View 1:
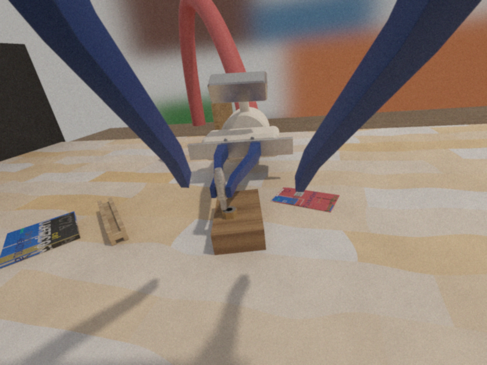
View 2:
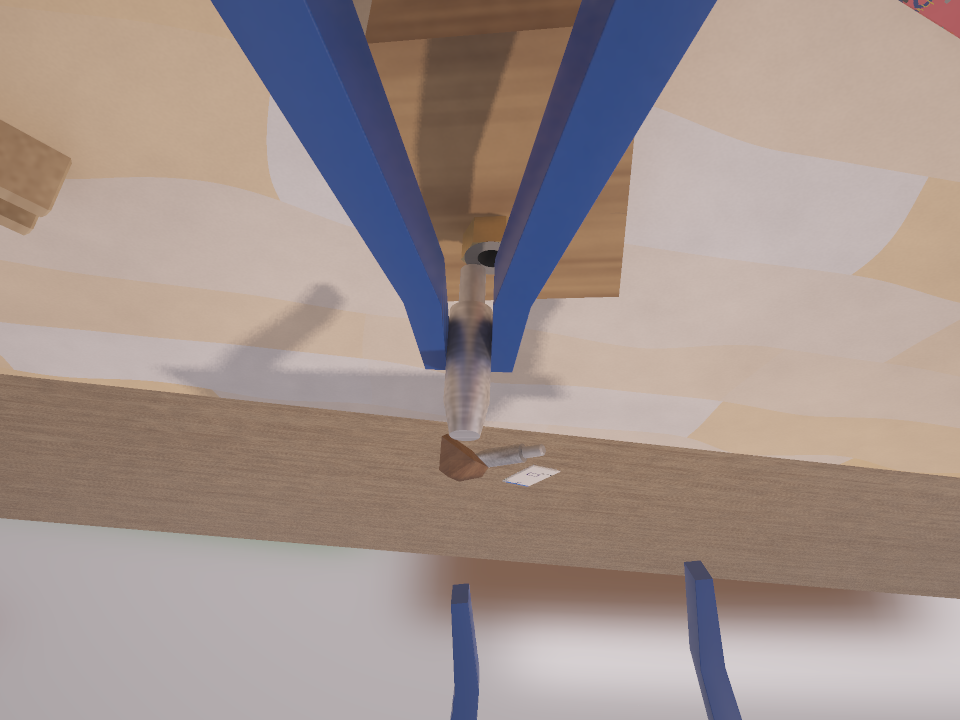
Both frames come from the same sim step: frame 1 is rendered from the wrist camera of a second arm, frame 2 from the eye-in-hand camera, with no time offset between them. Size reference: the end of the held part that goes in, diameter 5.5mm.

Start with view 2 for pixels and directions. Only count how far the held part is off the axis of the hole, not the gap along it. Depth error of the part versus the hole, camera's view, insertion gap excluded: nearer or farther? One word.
farther

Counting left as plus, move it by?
-3.8 mm

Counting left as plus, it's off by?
3.8 mm

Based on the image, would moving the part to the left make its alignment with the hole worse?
Yes
